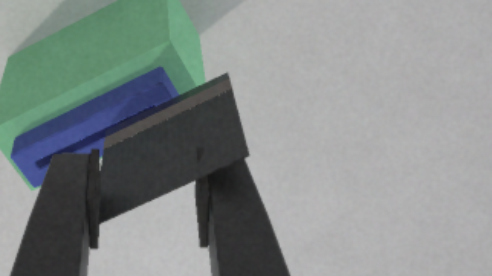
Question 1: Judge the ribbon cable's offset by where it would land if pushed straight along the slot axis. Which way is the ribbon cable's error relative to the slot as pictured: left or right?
Right

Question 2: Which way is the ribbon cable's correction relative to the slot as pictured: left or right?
Left

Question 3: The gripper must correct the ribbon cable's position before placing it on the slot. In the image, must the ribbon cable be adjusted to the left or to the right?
To the left

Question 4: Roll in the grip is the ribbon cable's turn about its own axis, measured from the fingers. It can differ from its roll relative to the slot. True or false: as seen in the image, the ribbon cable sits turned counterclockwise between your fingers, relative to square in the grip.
True

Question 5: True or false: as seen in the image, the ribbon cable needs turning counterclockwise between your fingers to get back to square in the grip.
False

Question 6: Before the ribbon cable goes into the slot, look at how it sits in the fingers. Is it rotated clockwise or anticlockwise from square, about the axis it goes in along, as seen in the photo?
It's rotated anticlockwise from square.

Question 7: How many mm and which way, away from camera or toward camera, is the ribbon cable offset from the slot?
9 mm toward the camera.

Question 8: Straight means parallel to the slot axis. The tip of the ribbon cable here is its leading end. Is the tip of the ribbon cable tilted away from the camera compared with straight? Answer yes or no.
yes
